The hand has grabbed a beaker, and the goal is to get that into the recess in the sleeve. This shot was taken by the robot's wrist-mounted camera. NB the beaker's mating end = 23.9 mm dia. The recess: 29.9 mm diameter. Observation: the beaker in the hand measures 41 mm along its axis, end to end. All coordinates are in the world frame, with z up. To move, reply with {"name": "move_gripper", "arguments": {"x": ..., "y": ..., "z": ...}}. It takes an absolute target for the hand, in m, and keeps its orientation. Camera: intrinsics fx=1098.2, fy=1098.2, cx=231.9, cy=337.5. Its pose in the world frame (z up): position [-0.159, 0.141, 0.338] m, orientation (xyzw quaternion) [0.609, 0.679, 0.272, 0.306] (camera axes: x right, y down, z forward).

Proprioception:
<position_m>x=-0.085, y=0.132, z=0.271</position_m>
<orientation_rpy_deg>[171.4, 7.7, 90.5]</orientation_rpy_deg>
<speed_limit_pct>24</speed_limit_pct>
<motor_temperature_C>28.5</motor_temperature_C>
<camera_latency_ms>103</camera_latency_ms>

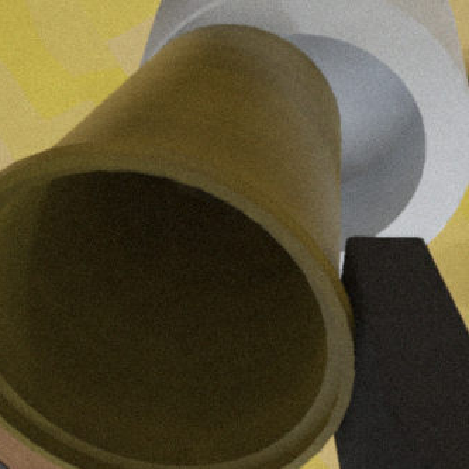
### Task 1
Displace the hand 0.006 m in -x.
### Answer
{"name": "move_gripper", "arguments": {"x": -0.091, "y": 0.132, "z": 0.271}}
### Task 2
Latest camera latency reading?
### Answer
103 ms
